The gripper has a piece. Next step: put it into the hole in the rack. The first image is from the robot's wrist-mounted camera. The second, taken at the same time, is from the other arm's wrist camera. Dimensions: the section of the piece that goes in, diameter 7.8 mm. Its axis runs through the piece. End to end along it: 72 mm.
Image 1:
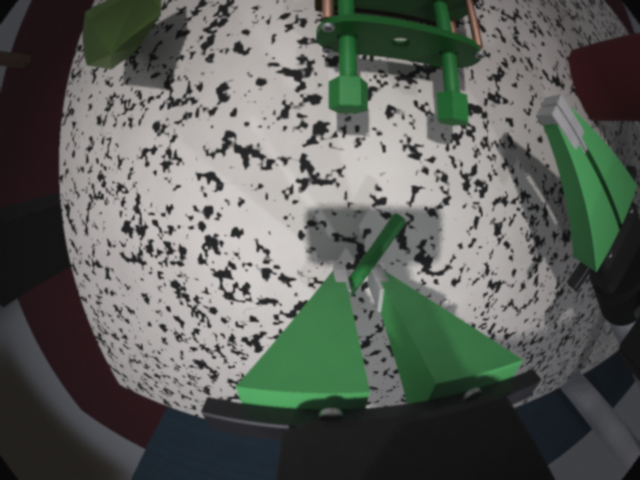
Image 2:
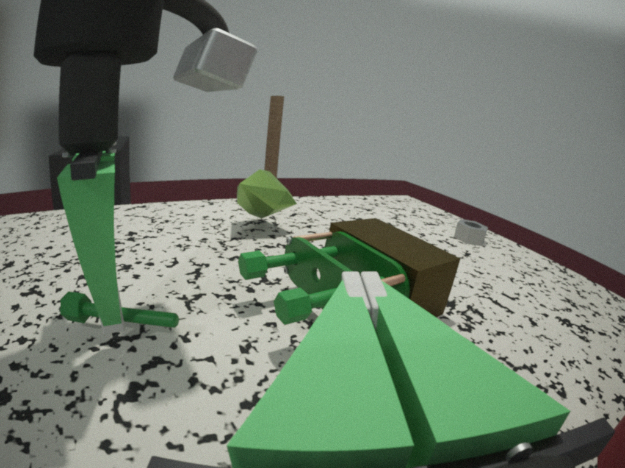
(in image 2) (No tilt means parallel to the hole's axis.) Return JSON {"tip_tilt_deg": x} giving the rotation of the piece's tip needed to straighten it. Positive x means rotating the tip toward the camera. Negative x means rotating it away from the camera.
{"tip_tilt_deg": -27}
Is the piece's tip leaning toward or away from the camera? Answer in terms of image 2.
It's leaning toward the camera.
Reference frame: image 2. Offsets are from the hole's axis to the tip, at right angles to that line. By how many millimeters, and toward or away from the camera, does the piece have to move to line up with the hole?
2.8 mm toward the camera.
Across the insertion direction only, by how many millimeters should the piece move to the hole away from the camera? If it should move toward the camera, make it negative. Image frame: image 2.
-2.8 mm
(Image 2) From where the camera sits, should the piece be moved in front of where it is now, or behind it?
in front
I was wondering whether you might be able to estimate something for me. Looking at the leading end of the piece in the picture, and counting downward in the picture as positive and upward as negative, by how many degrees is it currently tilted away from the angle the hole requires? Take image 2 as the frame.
+15°
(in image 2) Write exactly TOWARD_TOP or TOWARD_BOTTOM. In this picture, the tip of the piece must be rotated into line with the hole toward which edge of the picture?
TOWARD_TOP
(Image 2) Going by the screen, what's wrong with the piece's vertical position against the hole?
It's low
